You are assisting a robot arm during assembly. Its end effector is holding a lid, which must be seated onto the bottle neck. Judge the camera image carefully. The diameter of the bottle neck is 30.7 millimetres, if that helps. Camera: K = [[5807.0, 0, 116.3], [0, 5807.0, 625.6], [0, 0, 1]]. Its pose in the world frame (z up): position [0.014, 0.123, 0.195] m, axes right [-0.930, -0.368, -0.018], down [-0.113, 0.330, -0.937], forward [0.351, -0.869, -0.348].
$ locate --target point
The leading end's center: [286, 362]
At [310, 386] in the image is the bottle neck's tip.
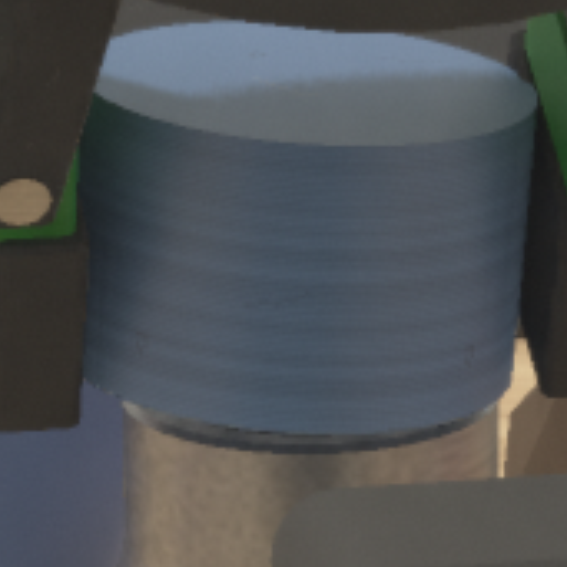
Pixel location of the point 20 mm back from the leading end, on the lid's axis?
[304, 123]
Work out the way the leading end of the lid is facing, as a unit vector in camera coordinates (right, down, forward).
[-0.06, 0.93, 0.35]
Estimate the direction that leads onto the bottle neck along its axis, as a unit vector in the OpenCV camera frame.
[0.02, 0.94, 0.35]
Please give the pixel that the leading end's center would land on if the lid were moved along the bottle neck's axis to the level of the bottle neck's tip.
[286, 400]
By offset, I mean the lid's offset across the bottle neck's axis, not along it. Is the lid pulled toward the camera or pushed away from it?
pulled
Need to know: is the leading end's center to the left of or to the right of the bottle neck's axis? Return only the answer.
Left
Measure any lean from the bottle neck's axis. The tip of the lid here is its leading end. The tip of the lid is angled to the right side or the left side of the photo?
It is angled to the left side.
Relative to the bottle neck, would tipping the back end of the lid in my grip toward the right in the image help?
No
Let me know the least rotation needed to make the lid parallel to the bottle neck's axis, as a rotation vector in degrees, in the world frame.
[-1, 4, 0]
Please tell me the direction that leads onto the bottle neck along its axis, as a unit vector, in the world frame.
[0.00, 0.00, -1.00]
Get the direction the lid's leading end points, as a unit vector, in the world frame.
[0.08, 0.02, -1.00]
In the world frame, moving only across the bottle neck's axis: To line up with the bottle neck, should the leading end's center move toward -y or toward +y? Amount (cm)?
-y, 0.41 cm
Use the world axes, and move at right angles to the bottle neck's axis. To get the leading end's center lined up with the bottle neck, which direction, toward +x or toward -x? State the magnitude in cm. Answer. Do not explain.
-x, 0.05 cm
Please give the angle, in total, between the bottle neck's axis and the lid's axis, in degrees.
5°
